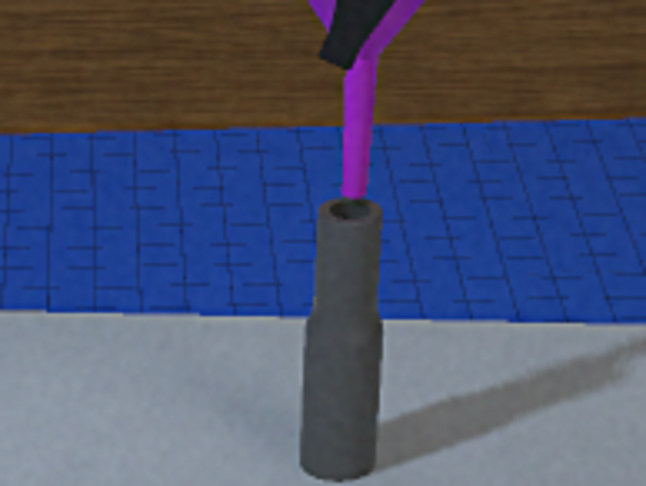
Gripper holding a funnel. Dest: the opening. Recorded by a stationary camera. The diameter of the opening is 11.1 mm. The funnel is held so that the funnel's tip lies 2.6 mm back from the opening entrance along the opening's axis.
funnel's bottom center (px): [354, 193]
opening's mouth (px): [350, 210]
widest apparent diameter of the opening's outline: 42 px
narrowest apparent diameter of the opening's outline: 18 px
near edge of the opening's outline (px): [349, 219]
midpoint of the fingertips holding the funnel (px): [356, 15]
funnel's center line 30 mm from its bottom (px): [360, 82]
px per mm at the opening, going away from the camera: 1.7
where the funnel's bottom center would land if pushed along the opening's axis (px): [353, 202]
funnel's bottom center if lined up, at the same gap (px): [350, 200]
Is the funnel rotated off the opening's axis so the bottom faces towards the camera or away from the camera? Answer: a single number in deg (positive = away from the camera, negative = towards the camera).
-1
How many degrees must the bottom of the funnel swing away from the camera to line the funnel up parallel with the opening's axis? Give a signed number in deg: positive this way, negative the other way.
1
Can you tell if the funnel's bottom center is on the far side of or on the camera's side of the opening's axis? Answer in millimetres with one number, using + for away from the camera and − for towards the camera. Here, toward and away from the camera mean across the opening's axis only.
4.7
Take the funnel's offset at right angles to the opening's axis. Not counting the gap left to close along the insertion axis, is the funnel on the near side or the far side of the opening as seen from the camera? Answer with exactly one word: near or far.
far
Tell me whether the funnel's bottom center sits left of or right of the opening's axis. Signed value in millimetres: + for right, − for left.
0.8
